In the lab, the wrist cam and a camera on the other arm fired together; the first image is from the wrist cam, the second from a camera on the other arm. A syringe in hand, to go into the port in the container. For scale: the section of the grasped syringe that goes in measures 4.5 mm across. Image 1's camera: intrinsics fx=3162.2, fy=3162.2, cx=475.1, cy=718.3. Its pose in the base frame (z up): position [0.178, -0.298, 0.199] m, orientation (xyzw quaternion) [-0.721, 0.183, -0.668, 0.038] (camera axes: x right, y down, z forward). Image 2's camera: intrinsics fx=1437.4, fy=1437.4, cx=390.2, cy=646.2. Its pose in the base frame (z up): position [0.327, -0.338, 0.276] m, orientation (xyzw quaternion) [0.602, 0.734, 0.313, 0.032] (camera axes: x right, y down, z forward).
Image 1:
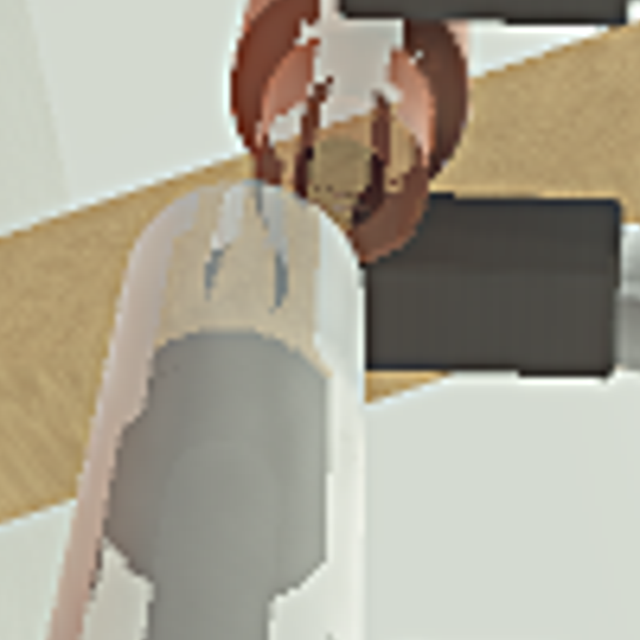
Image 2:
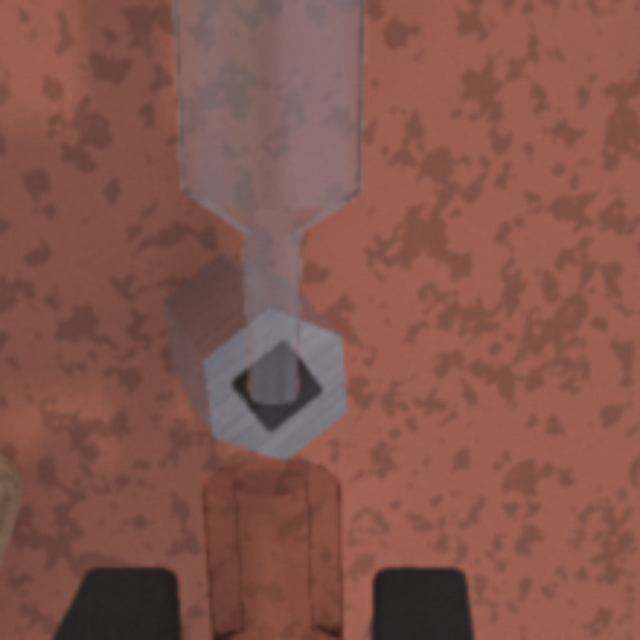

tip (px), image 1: [253, 210]
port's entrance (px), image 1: [340, 183]
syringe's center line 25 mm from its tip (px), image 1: [237, 360]
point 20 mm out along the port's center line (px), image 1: [325, 306]
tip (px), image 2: [273, 396]
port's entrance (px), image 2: [271, 481]
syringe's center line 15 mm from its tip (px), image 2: [271, 193]
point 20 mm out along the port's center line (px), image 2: [259, 206]
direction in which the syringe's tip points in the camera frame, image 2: [-0.03, 0.86, 0.51]
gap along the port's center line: 5.0 mm
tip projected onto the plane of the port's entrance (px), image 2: [276, 458]
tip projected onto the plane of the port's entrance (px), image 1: [259, 181]

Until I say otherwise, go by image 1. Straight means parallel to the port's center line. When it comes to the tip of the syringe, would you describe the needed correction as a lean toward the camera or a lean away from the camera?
Toward

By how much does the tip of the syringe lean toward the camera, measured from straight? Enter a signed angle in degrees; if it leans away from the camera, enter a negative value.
-2.1°

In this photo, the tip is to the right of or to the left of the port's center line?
left

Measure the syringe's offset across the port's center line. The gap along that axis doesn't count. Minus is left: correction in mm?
4.7 mm

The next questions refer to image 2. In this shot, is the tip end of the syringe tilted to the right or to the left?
It's tilted to the left.

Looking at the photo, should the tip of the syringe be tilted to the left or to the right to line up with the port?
To the right.
